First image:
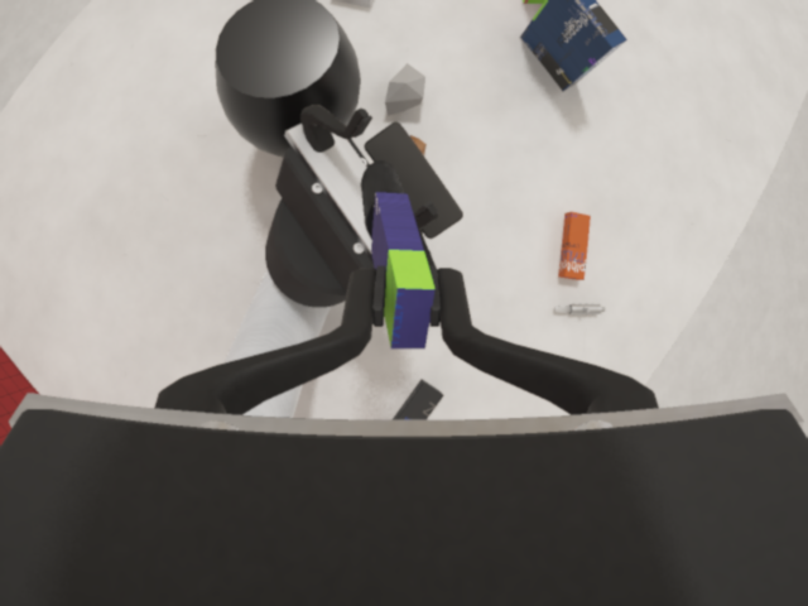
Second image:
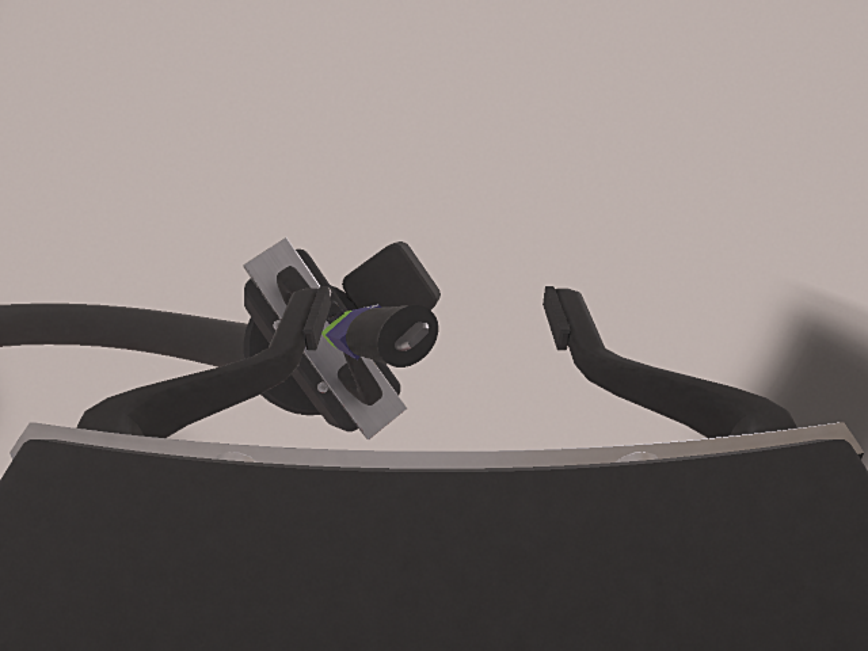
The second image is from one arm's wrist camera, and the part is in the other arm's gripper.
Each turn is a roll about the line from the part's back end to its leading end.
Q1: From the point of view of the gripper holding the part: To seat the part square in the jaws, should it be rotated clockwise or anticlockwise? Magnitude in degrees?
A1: 6° anticlockwise
